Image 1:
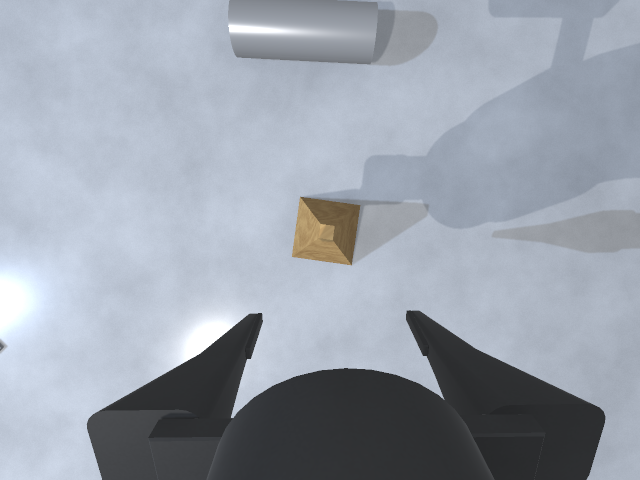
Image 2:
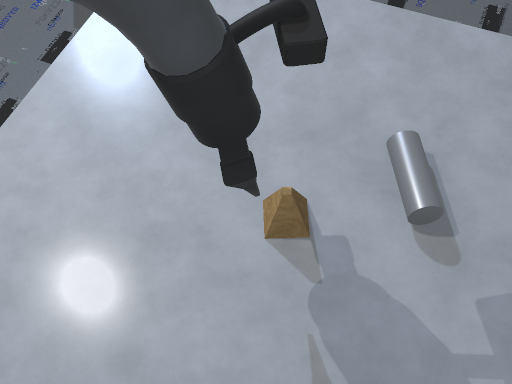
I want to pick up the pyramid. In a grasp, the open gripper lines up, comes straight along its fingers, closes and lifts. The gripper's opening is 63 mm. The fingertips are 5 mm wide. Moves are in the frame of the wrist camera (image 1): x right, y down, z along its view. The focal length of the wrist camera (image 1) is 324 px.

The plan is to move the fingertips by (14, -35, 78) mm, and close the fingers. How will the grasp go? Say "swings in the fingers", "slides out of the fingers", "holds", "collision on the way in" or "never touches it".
holds
